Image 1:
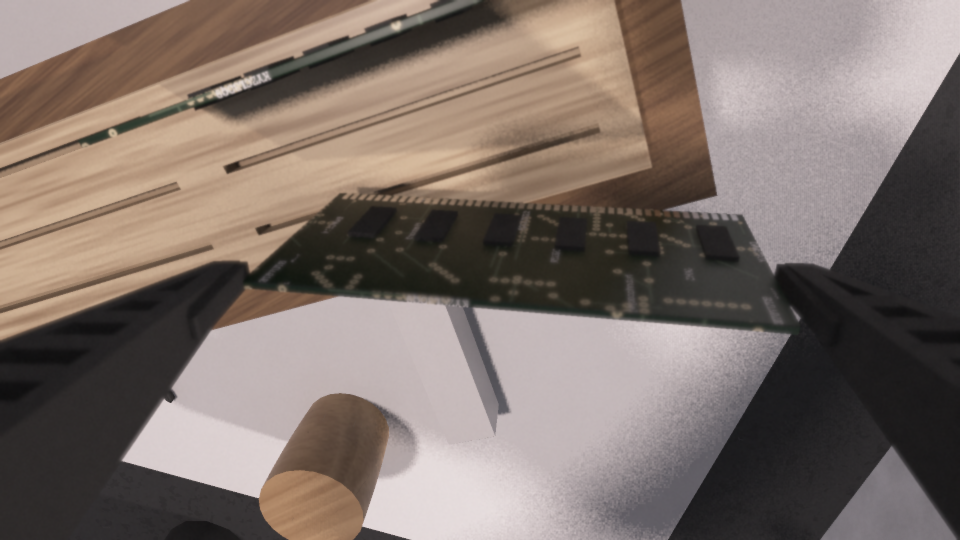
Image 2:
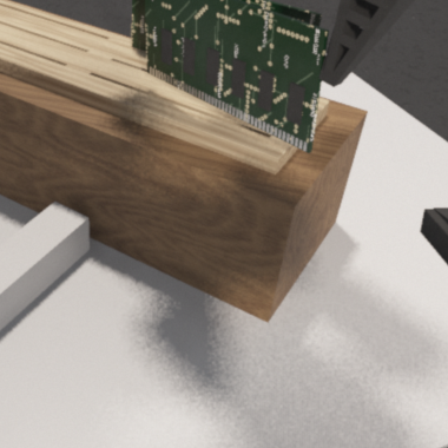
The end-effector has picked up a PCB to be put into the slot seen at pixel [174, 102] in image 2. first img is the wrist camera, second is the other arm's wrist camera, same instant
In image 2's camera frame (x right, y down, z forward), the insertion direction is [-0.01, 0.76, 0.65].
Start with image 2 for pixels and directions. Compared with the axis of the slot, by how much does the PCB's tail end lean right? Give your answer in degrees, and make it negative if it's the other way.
-4.0
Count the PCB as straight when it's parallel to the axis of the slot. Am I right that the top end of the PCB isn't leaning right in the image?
Yes
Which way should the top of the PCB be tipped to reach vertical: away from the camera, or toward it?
toward
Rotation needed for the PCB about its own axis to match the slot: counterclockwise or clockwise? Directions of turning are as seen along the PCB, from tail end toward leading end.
Counterclockwise
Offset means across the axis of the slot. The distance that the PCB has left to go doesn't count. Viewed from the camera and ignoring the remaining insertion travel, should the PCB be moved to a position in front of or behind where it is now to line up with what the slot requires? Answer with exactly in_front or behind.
behind
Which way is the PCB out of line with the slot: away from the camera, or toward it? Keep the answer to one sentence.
It is out of line toward the camera.
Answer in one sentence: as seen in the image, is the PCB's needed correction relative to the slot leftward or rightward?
Its needed correction is leftward.
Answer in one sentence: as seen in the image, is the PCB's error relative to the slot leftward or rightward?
Its error is rightward.
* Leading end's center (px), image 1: (530, 206)
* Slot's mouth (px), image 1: (416, 183)
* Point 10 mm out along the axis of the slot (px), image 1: (408, 196)
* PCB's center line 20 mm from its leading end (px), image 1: (519, 241)
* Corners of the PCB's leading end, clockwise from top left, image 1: (349, 193), (730, 213), (729, 220), (350, 199)
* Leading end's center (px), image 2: (220, 108)
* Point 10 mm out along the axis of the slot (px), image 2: (175, 82)
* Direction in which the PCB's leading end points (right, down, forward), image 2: [0.06, 0.80, 0.60]
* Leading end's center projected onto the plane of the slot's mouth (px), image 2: (217, 132)
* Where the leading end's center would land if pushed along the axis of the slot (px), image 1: (531, 190)
